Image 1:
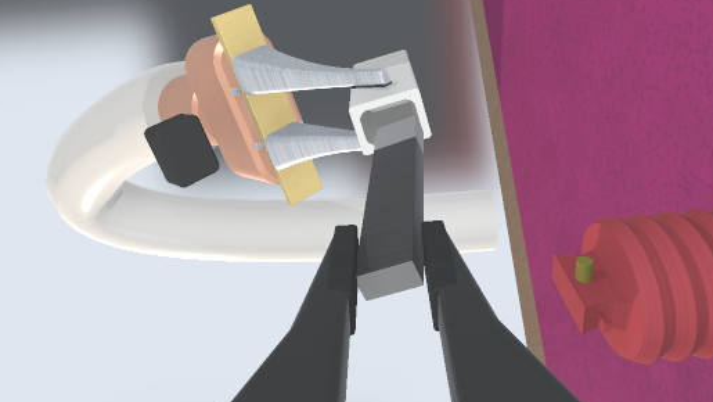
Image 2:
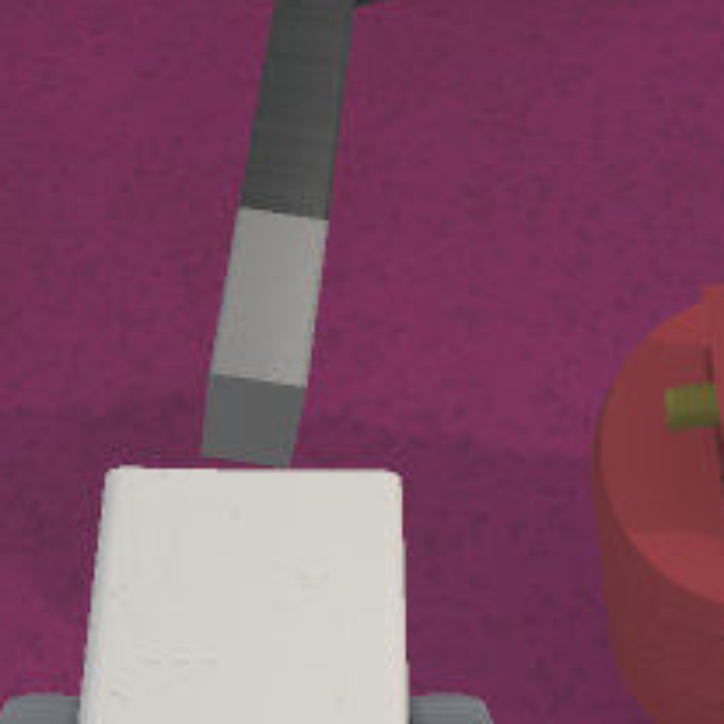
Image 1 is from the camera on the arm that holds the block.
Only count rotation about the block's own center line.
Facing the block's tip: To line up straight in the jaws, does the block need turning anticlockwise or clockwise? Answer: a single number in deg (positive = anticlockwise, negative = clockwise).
20

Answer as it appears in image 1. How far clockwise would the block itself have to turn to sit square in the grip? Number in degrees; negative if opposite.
20

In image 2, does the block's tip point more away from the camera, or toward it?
toward

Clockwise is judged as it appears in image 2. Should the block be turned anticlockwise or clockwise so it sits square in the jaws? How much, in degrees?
anticlockwise, 20°
